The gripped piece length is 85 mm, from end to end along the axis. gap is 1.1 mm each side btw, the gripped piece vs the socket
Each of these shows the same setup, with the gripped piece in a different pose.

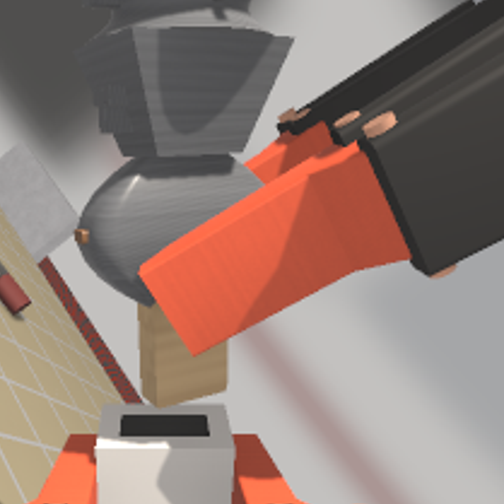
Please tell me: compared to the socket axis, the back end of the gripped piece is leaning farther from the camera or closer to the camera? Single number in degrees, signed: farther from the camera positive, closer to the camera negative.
3.6
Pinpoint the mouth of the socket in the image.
[164, 424]

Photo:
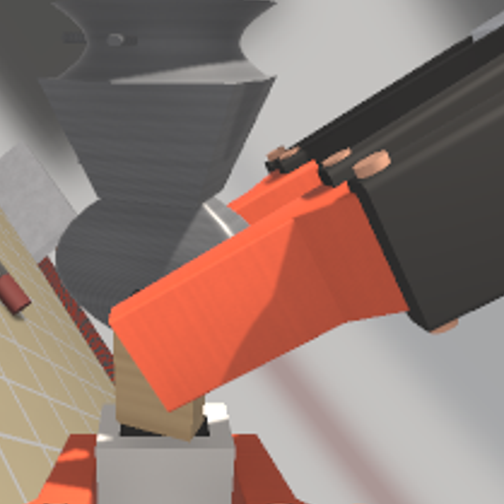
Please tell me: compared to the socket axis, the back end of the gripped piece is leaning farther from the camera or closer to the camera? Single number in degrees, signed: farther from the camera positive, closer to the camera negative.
-4.6
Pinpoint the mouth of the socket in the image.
[164, 424]

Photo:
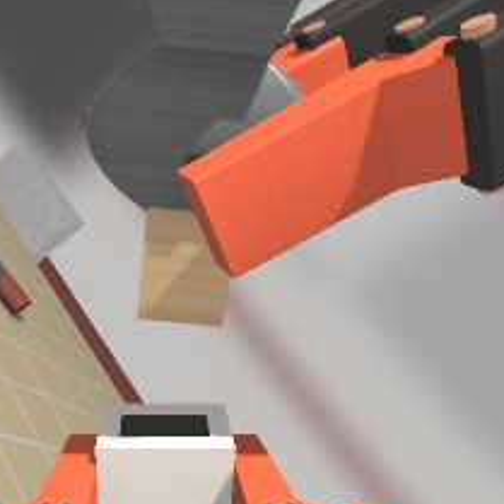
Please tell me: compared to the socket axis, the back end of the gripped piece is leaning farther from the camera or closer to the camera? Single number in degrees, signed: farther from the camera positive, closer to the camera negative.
-3.4
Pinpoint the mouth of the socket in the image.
[164, 424]

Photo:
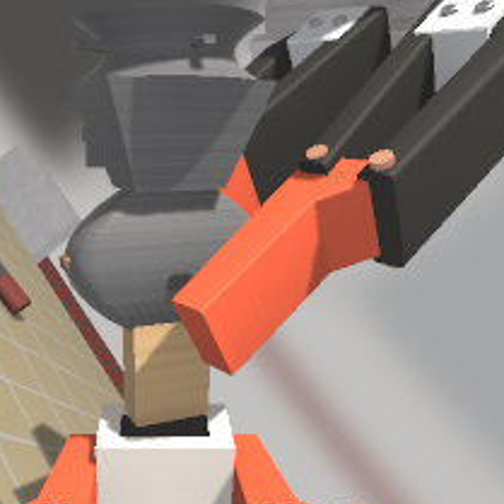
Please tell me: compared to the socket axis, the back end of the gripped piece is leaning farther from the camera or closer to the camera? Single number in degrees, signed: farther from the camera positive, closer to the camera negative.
3.1
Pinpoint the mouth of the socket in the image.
[164, 424]

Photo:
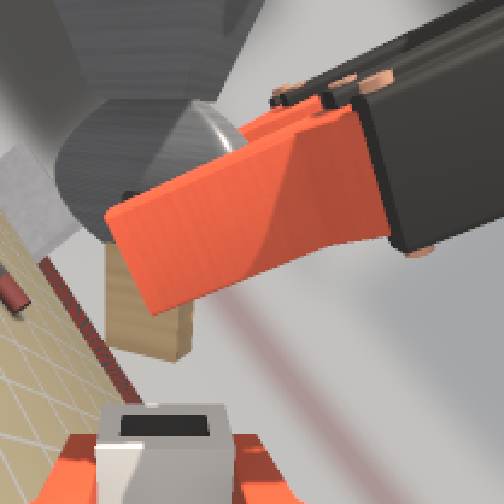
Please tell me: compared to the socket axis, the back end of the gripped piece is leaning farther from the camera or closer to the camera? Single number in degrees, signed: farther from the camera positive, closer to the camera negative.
2.1
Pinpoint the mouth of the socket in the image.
[164, 424]

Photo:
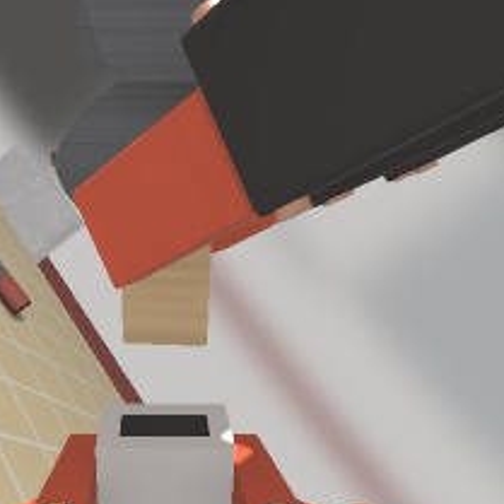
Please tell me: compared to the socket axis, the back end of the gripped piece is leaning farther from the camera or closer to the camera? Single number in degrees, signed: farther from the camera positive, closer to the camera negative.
0.0
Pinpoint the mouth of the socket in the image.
[164, 424]

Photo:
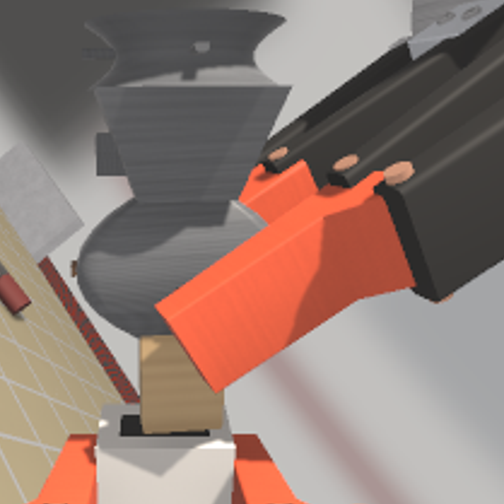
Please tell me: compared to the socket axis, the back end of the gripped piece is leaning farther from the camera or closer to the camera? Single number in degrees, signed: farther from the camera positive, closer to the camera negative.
0.7
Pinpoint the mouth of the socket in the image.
[164, 424]

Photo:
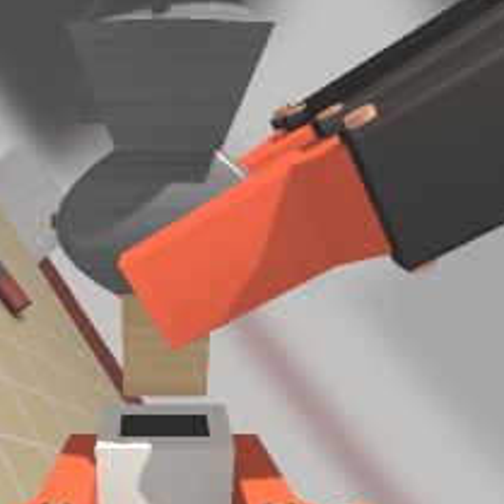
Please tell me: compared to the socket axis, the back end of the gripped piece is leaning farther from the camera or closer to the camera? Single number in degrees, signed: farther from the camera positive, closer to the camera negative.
0.0
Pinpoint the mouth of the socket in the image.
[164, 424]
